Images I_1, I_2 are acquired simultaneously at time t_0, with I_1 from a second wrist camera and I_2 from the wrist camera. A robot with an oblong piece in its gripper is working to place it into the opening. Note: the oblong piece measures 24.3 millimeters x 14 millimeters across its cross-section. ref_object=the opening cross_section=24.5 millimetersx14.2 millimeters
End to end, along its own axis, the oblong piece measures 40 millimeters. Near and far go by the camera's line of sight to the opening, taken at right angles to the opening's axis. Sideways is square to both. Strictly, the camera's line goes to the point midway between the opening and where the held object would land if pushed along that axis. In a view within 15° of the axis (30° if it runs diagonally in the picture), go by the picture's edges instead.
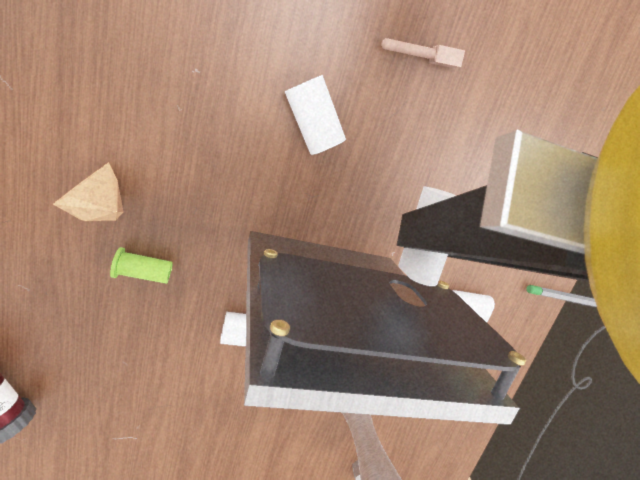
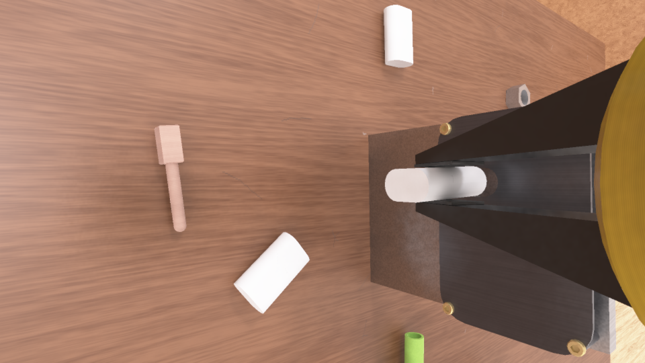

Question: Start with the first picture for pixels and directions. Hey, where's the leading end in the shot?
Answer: (416, 274)
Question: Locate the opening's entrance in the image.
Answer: (407, 292)
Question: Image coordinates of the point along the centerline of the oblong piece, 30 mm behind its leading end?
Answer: (437, 214)
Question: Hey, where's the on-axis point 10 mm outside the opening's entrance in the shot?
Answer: (414, 274)
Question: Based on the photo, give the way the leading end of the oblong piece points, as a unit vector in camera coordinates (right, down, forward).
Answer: [-0.23, 0.94, 0.27]
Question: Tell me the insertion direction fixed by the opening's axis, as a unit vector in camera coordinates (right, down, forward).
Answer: [-0.27, 0.92, 0.30]
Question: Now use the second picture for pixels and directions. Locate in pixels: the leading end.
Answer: (463, 181)
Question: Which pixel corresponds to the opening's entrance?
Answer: (473, 182)
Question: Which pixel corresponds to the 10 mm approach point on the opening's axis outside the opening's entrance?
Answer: (462, 182)
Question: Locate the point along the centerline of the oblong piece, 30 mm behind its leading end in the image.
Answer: (421, 184)
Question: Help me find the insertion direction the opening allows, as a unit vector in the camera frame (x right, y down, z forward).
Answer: [0.80, -0.01, 0.60]
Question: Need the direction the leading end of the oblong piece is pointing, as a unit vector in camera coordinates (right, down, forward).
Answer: [0.82, -0.04, 0.57]
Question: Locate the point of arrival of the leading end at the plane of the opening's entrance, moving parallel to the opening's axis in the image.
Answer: (475, 180)
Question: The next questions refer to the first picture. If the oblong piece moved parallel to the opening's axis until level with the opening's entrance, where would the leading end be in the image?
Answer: (409, 293)
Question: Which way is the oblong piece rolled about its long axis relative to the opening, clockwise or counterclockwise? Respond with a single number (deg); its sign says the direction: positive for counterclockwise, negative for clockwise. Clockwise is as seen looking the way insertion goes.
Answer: 0
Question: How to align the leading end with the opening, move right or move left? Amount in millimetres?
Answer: left, 0.9 mm
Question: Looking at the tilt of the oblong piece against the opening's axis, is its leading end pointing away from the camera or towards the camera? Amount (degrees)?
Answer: towards, 1 degree
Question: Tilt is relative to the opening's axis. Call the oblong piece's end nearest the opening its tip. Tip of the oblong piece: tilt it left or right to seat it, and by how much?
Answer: Left by 3°
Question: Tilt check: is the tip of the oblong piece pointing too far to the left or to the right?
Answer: right
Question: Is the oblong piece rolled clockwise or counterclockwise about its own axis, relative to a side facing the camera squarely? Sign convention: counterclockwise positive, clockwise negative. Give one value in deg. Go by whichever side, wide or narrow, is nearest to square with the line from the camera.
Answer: +32
